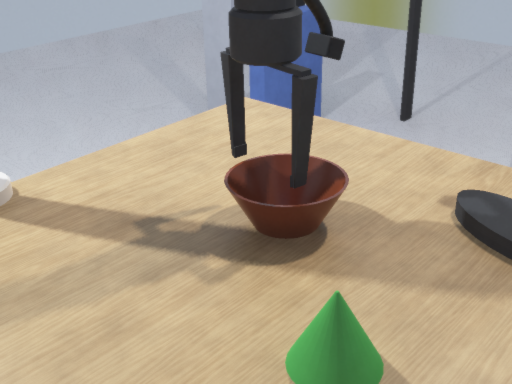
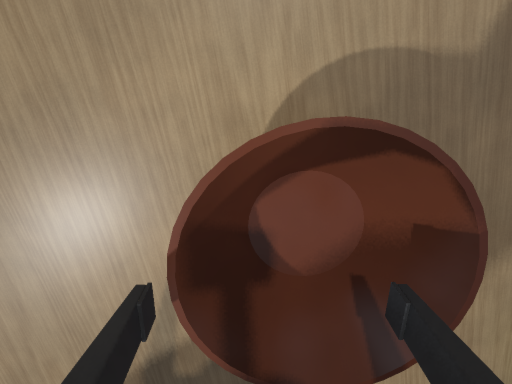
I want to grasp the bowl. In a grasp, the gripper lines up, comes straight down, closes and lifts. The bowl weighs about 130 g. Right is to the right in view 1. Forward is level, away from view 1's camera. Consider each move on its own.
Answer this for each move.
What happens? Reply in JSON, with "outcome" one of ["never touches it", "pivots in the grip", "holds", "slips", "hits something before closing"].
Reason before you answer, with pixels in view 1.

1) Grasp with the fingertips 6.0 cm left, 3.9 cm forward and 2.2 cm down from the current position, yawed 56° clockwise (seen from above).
Open fingertips: (199, 192) and (231, 158)
Their height above the table: 3.6 cm
Way in: clear.
Between the pads: nothing. They close 1.6 cm to the side of it.
Answer: {"outcome": "never touches it"}

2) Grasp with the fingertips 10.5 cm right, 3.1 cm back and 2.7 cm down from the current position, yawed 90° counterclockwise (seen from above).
Open fingertips: (331, 216) and (395, 189)
Their height above the table: 3.2 cm
Way in: a finger hits the bowl at (330, 196).
Answer: {"outcome": "hits something before closing"}
